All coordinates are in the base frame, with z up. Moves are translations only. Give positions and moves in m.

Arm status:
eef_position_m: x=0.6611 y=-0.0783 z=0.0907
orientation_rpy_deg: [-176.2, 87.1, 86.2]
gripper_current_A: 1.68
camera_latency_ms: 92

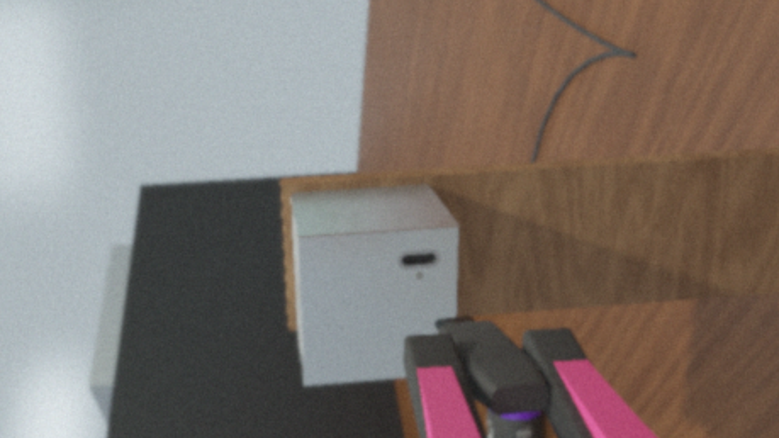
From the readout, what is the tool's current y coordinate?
-0.0783 m
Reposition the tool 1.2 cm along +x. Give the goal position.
x=0.6731 y=-0.0783 z=0.0907
